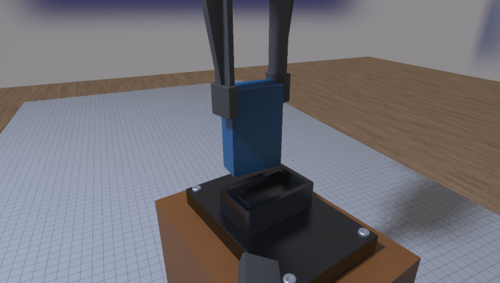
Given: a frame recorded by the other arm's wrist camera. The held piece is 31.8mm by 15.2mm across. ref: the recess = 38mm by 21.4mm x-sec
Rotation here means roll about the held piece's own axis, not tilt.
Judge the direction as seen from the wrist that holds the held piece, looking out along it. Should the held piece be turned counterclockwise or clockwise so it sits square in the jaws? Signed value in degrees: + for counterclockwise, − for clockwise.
16

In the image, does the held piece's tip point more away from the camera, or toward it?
Away
